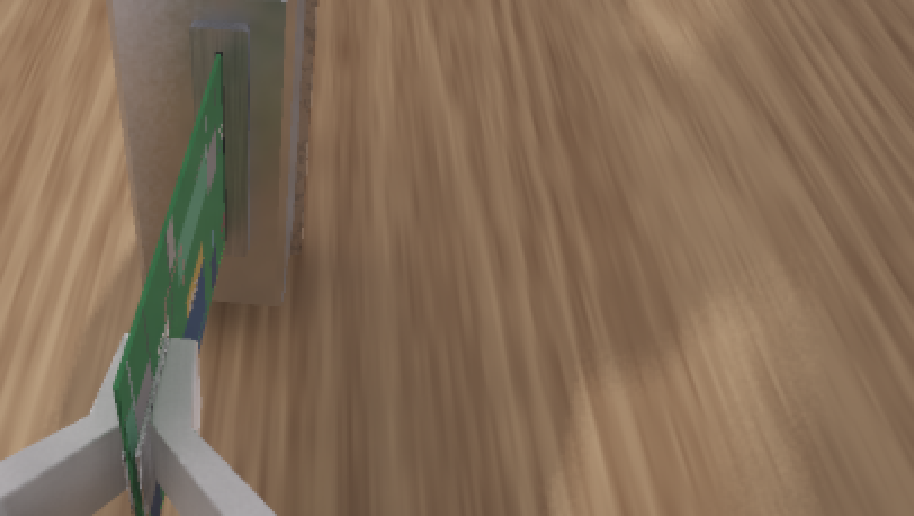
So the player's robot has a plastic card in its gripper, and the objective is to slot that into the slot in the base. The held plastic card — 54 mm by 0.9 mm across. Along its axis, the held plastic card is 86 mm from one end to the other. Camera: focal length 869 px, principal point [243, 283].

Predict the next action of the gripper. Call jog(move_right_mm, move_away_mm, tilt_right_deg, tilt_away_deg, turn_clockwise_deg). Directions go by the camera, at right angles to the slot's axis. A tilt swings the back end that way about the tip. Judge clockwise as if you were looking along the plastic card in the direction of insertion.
jog(0.0, 0.1, 1, 0, 0)
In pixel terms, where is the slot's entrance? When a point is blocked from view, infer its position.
[221, 155]
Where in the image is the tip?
[221, 156]
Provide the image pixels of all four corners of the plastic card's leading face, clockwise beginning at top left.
[217, 58], [221, 59], [225, 236], [221, 236]
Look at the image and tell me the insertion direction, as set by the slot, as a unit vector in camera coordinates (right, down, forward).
[0.13, -0.73, 0.67]
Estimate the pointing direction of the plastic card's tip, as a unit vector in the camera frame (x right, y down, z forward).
[0.15, -0.72, 0.67]
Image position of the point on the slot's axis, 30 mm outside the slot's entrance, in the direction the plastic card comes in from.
[200, 247]
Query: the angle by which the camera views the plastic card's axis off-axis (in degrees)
40°
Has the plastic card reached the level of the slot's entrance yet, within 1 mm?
yes
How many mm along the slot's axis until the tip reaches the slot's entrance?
0.2 mm
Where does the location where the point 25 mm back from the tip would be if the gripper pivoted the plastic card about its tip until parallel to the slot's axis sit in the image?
[204, 230]
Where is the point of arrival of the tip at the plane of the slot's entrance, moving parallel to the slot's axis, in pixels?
[221, 155]
